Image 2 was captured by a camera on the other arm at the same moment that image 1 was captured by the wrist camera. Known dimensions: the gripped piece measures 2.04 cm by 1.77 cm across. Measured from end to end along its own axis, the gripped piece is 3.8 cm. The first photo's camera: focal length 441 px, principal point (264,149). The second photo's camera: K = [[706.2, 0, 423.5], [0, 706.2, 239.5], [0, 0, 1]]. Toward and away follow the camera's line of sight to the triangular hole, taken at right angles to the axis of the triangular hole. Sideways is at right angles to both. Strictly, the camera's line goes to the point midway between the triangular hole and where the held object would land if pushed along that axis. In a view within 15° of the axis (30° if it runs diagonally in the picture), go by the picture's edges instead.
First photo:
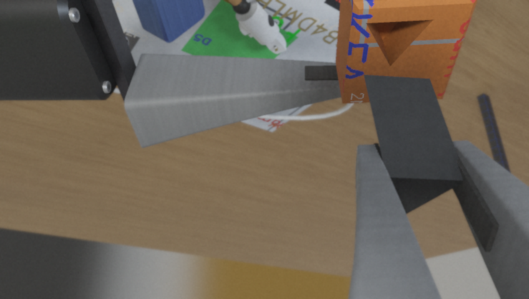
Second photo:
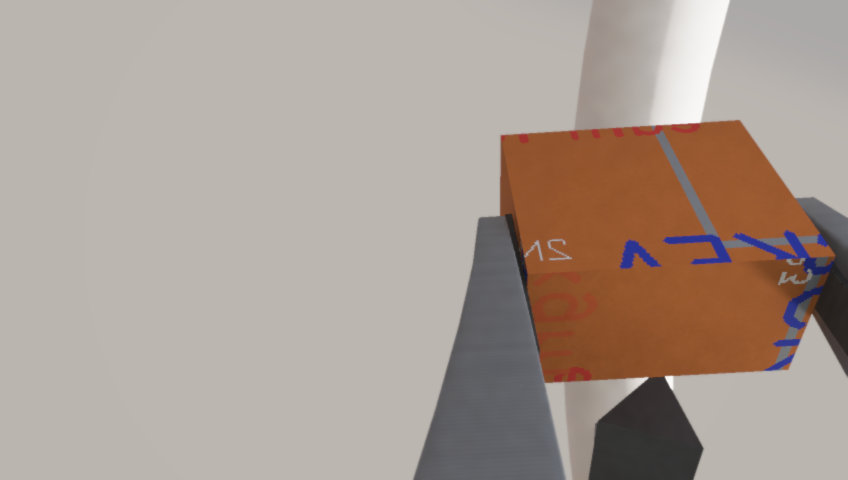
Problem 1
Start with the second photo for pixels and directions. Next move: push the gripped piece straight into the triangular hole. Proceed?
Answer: Not yet. Turn the gripped piece 8 degrees counterclockwise, as seen from its tail end. Move the gripped piece 0.8 mm right and 6.3 mm to the far side. Then guide it straight in.
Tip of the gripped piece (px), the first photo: (391,90)
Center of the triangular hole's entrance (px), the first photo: (396,37)
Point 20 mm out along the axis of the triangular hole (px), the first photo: (408,77)
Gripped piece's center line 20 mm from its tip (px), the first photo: (404,139)
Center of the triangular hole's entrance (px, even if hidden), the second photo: (681,315)
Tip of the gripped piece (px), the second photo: (653,411)
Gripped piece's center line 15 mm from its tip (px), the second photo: (643,452)
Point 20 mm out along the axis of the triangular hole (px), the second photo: (664,382)
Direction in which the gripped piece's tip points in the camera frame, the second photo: [-0.06, -0.76, -0.64]
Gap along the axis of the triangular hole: 22.1 mm
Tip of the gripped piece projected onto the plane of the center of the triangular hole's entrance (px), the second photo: (671,337)
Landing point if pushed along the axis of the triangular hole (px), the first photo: (378,46)

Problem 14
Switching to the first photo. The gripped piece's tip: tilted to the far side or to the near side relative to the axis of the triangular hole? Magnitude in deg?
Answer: 0 degrees
